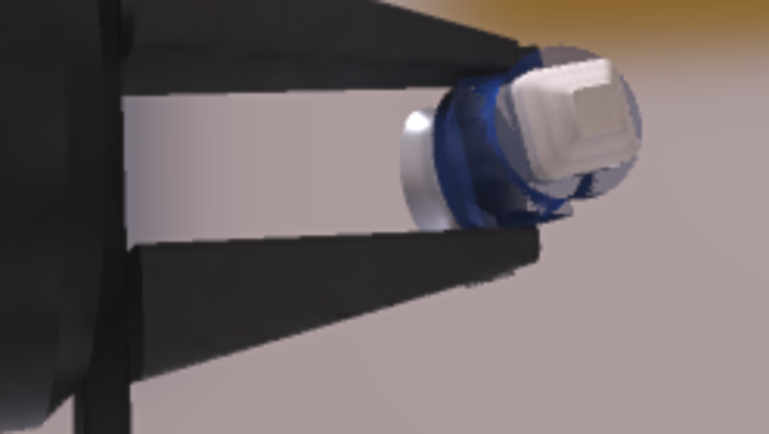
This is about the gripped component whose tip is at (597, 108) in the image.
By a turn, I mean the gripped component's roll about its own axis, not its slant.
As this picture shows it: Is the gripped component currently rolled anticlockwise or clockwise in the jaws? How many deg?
Anticlockwise, 10°
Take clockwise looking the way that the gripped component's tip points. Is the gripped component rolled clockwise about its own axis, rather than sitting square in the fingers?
Yes
